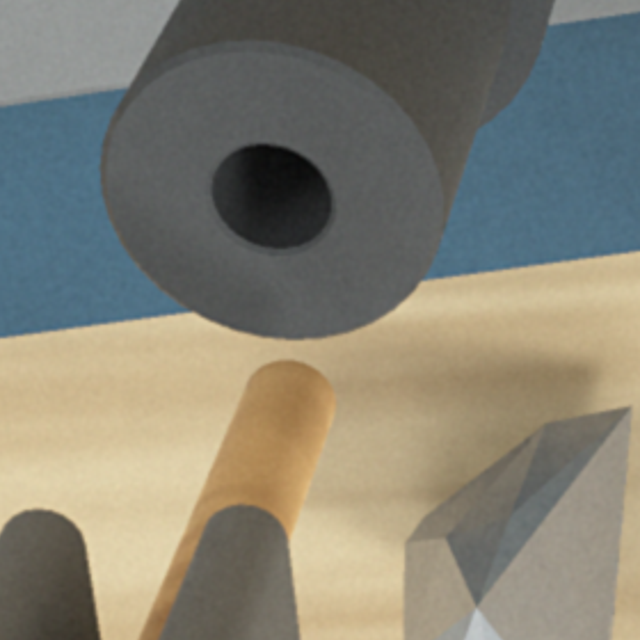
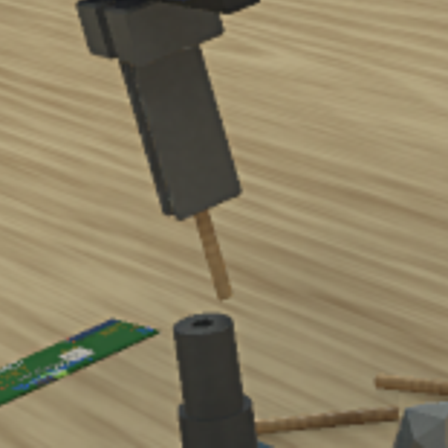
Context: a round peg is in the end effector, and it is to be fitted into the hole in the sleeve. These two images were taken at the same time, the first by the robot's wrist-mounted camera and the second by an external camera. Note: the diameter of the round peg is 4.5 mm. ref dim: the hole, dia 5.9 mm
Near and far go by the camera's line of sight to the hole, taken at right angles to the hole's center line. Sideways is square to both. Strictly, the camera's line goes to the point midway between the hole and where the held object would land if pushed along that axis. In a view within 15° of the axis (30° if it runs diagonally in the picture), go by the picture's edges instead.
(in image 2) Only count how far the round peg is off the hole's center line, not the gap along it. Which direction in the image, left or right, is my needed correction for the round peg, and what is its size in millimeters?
Left, 7 mm
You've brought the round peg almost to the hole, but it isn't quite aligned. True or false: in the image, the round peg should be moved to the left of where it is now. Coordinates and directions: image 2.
True
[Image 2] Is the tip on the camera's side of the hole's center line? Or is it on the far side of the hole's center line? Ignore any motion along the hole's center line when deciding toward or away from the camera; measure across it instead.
far side
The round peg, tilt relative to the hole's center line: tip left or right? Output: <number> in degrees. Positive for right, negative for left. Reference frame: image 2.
8
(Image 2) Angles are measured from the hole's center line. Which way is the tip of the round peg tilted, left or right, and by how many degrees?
Right, 8 degrees
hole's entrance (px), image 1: (270, 199)
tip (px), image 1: (289, 400)
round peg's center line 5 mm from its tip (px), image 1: (271, 448)
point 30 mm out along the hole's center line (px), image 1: (99, 583)
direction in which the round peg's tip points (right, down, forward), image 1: [-0.01, -0.43, 0.90]
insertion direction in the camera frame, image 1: [0.04, -0.54, 0.84]
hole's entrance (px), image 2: (202, 323)
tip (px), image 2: (225, 296)
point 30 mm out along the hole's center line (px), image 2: (187, 217)
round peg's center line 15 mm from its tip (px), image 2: (210, 245)
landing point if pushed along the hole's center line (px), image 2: (228, 314)
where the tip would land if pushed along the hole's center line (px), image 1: (311, 345)
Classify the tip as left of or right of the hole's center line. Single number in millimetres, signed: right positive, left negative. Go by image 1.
5
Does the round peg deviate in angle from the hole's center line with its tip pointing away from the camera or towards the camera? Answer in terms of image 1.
away
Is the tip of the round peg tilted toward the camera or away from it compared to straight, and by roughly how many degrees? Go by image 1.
Away from the camera, 8°
